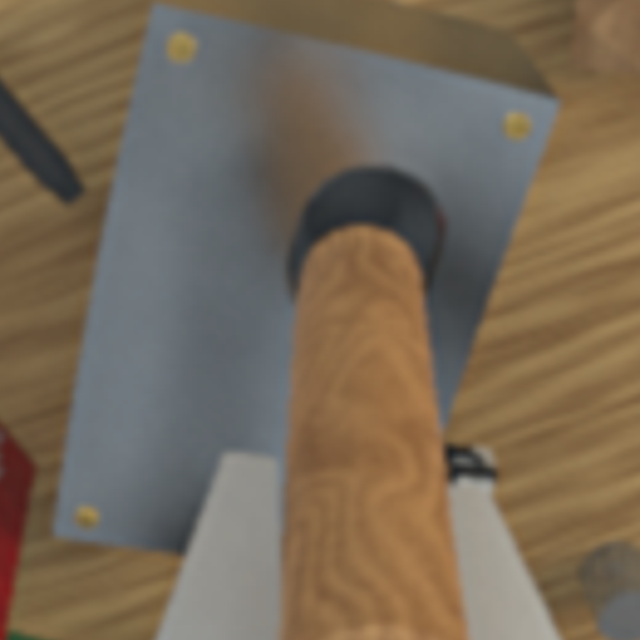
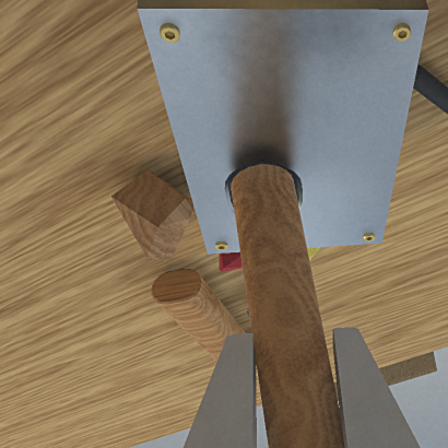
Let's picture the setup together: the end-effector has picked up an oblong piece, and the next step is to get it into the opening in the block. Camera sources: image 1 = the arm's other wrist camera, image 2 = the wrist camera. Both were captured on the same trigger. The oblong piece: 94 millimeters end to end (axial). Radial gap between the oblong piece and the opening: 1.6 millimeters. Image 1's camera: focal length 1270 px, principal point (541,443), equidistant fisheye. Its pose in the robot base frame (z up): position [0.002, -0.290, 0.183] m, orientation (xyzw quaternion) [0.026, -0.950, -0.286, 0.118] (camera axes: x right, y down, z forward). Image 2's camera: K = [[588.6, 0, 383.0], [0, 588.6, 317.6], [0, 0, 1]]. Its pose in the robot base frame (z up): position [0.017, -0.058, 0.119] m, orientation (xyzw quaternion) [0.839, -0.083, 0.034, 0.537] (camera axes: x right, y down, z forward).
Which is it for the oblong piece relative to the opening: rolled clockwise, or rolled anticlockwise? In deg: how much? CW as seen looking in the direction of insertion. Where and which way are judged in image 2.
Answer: Anticlockwise, 4.1 deg

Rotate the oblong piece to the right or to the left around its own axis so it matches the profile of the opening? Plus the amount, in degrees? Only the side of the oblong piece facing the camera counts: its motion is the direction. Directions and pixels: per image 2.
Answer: Right, 4.1 deg

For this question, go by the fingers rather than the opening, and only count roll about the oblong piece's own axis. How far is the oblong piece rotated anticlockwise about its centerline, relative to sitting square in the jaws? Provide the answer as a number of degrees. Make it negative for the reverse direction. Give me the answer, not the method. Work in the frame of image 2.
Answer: +4.1

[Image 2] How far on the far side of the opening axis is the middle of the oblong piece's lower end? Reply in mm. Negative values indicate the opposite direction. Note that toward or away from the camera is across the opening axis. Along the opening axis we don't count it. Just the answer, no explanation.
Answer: -6.4

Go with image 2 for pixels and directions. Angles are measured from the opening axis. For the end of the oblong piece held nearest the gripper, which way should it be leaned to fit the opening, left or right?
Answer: left

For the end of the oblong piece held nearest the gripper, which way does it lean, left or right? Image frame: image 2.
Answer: right
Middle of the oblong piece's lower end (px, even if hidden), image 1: (356,298)
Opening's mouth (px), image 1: (365,253)
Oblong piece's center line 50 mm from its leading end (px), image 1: (361,476)
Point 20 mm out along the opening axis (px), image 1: (377,312)
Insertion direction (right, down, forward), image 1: [-0.21, -0.55, 0.81]
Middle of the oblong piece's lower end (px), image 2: (263,190)
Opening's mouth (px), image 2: (264,195)
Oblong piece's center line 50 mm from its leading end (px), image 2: (289,339)
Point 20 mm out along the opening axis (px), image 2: (268,249)
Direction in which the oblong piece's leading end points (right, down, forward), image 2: [-0.22, -0.89, 0.41]
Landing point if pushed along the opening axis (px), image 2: (263,182)
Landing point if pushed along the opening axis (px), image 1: (354,289)
